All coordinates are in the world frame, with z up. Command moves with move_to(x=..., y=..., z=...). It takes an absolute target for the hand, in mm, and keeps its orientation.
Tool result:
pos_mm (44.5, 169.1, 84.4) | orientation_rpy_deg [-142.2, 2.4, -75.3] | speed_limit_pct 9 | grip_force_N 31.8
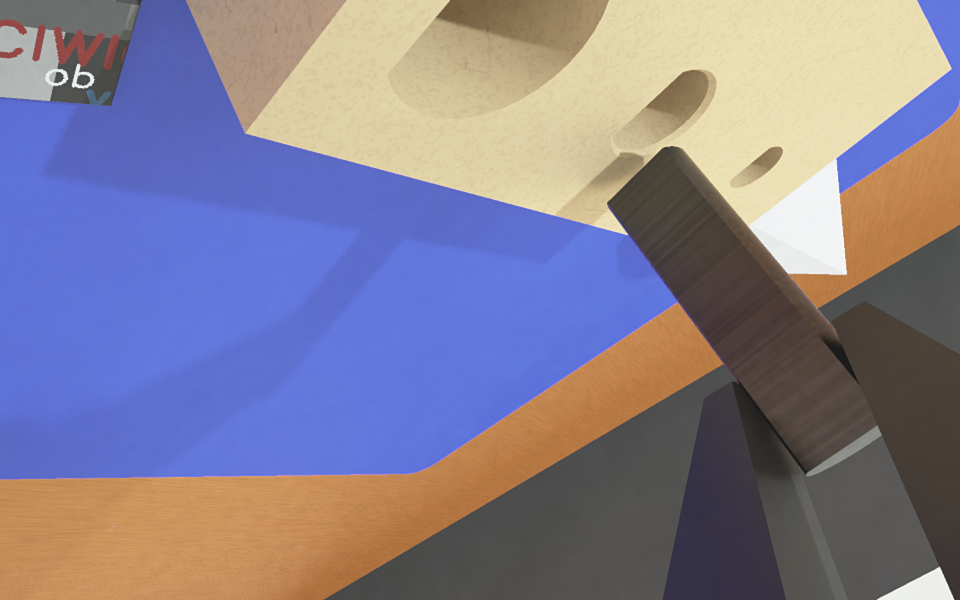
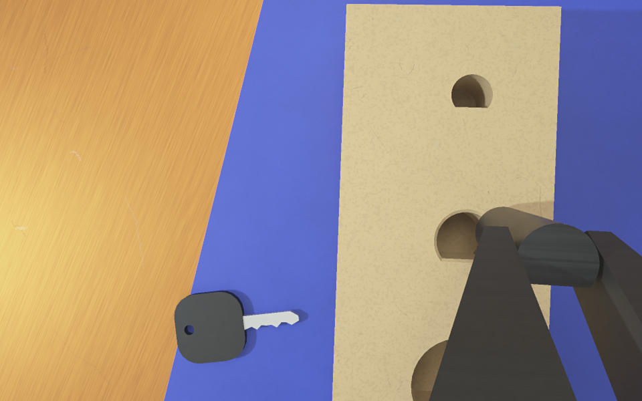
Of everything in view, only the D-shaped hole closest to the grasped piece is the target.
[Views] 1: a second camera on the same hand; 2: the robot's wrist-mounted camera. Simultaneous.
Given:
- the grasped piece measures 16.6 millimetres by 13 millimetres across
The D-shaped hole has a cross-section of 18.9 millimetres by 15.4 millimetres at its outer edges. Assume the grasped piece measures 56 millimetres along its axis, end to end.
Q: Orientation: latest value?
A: [-142.2, 2.4, -75.3]
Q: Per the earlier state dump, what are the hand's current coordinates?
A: (44.5, 169.1, 84.4)
